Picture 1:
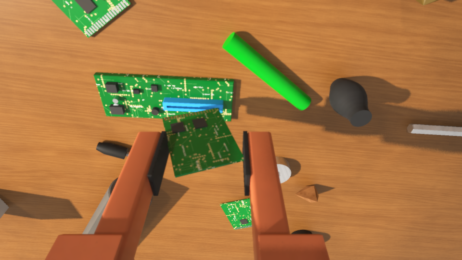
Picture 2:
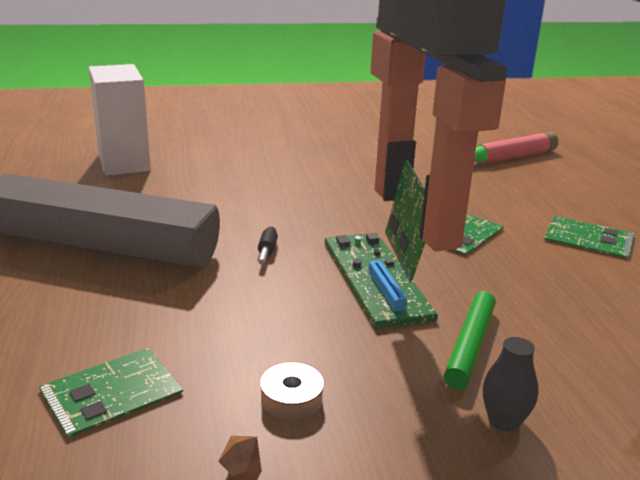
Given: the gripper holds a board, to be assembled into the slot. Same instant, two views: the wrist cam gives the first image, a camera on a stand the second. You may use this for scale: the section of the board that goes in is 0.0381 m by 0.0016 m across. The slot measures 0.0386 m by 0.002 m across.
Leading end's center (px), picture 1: (190, 113)
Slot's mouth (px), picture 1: (193, 107)
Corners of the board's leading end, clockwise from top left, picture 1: (162, 117), (217, 107), (217, 109), (162, 119)
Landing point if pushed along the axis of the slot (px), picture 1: (193, 102)
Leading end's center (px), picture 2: (397, 256)
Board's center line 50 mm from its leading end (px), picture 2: (419, 189)
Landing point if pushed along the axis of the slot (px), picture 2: (395, 278)
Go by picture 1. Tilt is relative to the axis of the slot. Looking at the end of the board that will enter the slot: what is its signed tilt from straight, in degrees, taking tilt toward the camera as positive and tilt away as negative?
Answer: -5°
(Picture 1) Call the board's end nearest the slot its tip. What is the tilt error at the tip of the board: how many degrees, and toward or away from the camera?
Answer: 5° away from the camera
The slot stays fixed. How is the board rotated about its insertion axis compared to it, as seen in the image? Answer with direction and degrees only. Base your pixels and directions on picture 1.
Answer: counterclockwise 3 degrees
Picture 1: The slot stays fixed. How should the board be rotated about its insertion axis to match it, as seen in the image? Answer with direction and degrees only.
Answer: clockwise 3 degrees
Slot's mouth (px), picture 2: (387, 279)
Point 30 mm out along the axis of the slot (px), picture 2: (391, 231)
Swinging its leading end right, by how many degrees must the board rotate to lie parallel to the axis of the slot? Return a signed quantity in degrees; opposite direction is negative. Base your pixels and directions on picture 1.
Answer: 18
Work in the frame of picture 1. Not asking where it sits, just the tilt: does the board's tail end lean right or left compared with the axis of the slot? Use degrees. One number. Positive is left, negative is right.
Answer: -18
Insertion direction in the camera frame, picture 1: [0.00, -0.63, 0.78]
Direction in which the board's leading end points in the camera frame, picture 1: [-0.32, -0.59, 0.74]
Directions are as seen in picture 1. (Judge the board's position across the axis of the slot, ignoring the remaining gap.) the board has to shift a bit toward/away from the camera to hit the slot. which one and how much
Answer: away, 4.8 mm
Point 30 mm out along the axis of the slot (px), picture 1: (187, 134)
